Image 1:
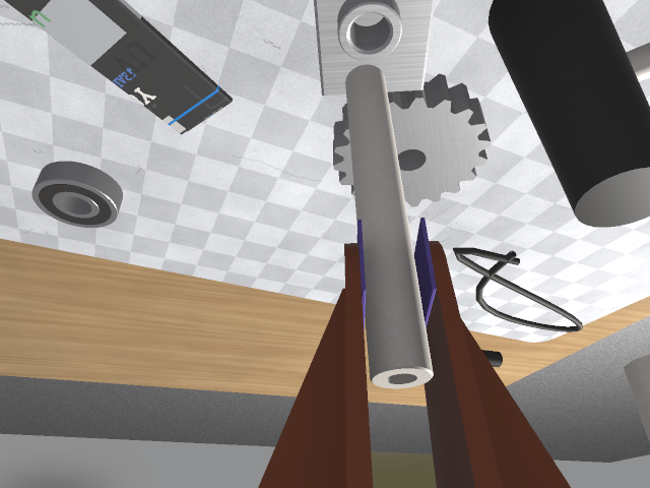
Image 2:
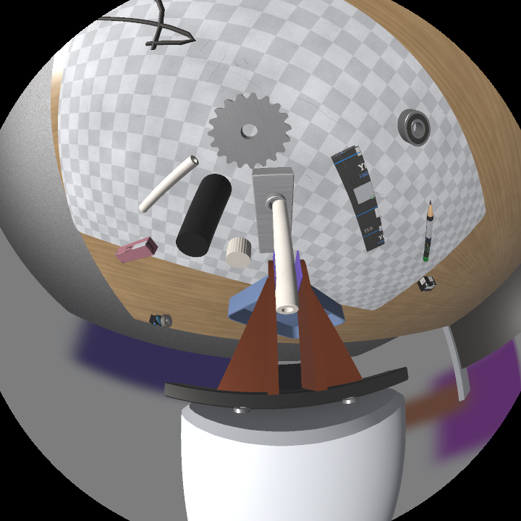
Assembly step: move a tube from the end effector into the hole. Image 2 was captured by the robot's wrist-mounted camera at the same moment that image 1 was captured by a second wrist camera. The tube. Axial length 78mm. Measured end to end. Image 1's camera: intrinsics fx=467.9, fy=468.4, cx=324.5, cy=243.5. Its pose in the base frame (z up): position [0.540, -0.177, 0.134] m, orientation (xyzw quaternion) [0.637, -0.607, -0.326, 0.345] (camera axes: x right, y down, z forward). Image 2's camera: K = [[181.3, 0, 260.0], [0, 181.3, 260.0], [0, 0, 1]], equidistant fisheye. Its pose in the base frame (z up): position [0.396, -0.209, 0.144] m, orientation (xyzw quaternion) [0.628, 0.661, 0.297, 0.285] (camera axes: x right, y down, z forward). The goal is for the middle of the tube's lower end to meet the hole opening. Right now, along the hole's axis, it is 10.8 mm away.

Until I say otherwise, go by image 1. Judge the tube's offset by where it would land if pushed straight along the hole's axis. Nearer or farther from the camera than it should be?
farther
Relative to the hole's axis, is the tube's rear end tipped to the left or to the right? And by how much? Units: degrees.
right, 2 deg
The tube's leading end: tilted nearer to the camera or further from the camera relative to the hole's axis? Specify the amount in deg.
further, 2 deg
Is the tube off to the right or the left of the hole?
It's off to the left.
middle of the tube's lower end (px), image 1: (365, 82)
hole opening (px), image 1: (369, 34)
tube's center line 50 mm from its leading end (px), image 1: (384, 239)
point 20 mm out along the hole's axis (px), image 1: (374, 84)
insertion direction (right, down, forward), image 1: [0.00, -0.84, 0.55]
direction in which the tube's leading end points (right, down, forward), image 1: [-0.03, -0.82, 0.58]
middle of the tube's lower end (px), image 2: (279, 205)
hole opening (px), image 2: (276, 205)
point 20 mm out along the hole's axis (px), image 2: (278, 220)
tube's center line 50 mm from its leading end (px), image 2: (284, 259)
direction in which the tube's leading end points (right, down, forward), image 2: [0.03, -0.77, 0.64]
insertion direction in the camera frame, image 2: [0.00, -0.75, 0.66]
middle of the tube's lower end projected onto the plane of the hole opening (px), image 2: (278, 198)
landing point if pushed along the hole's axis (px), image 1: (363, 56)
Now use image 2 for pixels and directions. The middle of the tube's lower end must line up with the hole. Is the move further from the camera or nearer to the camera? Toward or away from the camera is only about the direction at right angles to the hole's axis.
further
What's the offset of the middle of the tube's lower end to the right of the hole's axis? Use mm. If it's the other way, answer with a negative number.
2
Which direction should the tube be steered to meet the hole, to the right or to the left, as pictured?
It should be steered to the left.
